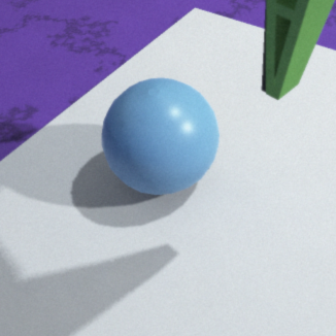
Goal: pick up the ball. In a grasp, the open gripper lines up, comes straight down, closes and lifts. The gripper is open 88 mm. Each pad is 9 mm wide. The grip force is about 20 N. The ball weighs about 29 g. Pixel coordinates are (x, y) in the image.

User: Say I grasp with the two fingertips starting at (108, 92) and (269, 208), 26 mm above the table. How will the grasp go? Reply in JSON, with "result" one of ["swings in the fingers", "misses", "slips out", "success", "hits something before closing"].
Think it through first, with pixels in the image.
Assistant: Way in: clear.
The fingers overlap it by 20 mm from their tips.
Width at the pads: 43 mm
Once gripped, the pads press on it about 10° from head-on.
Weight: about 29 g
Center of mass: (161, 136), 0 mm horizontally from the middle of where it's gripped
The pads can hold that.
Answer: {"result": "success"}
